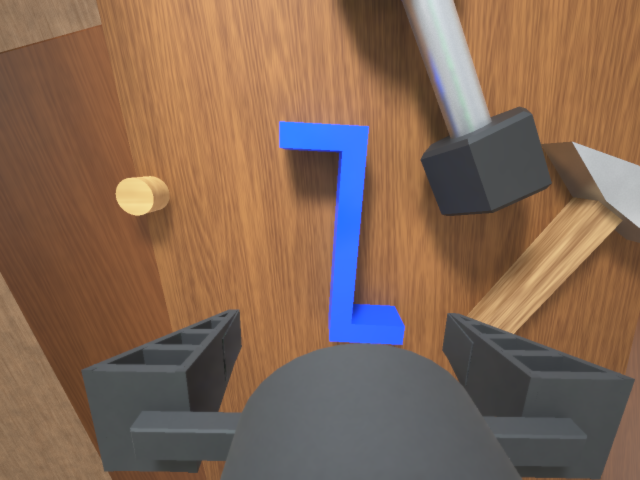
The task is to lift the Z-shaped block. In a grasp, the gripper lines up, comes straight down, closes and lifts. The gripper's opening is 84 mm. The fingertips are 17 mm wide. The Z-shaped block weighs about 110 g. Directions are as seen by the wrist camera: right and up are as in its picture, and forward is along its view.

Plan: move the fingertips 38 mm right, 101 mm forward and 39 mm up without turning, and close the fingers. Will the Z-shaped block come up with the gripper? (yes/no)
yes

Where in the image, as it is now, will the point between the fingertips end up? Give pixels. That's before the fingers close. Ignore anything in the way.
(382, 236)

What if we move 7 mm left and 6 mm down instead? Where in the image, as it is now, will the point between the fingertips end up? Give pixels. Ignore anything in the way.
(324, 344)

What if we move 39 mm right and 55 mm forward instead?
(401, 302)

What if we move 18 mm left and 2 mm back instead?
(298, 332)

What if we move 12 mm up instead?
(342, 301)

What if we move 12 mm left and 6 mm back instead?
(312, 334)

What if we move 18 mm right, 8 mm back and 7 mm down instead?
(390, 354)

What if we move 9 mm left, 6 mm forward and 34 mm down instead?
(320, 403)
